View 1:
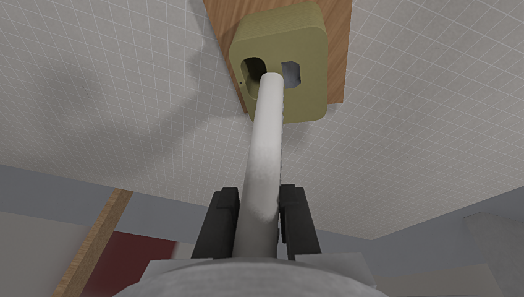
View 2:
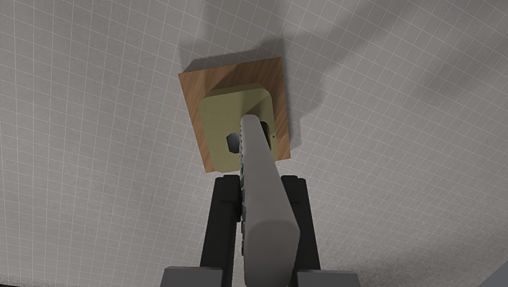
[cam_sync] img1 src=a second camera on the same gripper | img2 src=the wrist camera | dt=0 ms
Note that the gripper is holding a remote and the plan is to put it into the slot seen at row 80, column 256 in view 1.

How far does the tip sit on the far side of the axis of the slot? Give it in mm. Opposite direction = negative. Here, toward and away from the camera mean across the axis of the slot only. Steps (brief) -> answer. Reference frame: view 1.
View 1: tip at (271, 92), slot at (256, 80)
View 2: tip at (249, 132), slot at (261, 138)
Let g be the gap along the axis, d the offset away from view 1's camera, and s the offset to the right in view 1
s ≈ 13.4 mm
In view 1 it looks 6.8 mm out along the axis: 0.55 g + 0.83 d - 0.06 s = 6.8
In view 2 it looks -9.5 mm out along the axis: 0.38 g - 0.83 d - 0.41 s = -9.5
Solving: g = 3.9 mm, d = 6.6 mm
Final answer: 6.6
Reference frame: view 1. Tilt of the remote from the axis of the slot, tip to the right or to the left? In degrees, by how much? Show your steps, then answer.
Tip at (271, 92)
50 mm back along its center line: (267, 138)
If it were straight, that would be at (267, 138)
The difference has a component of 0.0 px to the right
At about 1.51 px/mm, that's 0.0 / 1.51 = 0.0 mm
Its rear end leans asin(0.0 / 50) = 0° that way
Final answer: 0°
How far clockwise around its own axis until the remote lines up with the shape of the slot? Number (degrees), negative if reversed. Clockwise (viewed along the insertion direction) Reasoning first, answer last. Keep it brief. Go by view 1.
Across its tip, its midline runs from (261, 92) to (282, 93)
Matched to the slot, that would run from (261, 94) to (282, 91)
So it's rolled about 12° clockwise
Final answer: -12
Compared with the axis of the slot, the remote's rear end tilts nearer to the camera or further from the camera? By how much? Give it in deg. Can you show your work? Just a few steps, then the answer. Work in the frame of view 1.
If it were straight, the remote would be seen about 36° from end-on
It's seen about 36° from end-on
Its rear end leans 36 - 36 = 0°
Final answer: 0°
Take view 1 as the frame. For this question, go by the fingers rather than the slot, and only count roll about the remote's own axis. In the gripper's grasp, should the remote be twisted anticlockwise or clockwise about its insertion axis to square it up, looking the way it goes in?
Anticlockwise
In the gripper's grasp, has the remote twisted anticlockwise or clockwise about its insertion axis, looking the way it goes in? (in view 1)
Clockwise
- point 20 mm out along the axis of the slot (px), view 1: (253, 96)
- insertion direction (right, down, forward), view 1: [0.09, -0.77, 0.63]
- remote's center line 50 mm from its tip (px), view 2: (253, 154)
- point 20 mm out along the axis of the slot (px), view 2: (263, 146)
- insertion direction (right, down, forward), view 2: [-0.08, -0.38, 0.92]
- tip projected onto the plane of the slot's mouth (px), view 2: (249, 131)
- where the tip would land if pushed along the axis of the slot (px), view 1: (271, 89)
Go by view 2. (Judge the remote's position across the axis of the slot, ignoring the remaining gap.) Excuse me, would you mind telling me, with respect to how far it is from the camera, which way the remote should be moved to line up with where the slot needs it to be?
Farther from the camera
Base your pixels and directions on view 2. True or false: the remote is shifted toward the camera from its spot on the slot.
True
